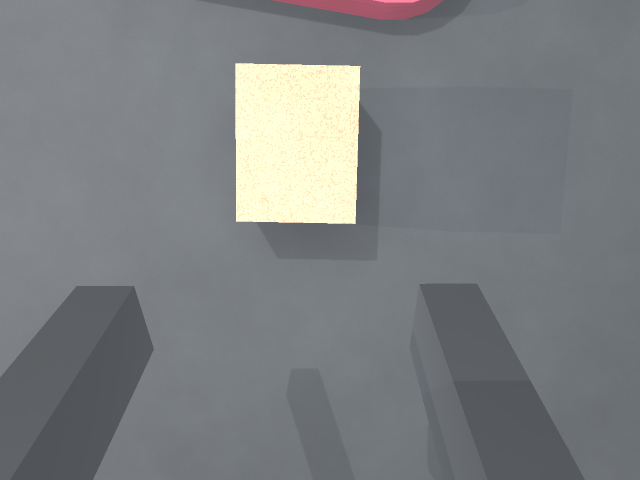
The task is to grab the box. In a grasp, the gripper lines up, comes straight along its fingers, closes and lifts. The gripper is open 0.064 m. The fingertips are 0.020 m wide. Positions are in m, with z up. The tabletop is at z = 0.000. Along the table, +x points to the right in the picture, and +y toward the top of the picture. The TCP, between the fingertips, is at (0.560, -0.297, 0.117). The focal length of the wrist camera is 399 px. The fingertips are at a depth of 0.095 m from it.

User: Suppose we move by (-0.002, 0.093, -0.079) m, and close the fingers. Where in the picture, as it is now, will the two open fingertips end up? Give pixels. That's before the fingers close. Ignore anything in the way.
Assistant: (213, 39) and (370, 37)

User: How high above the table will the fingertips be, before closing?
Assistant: 0.038 m

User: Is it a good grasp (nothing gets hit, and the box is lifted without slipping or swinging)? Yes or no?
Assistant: No
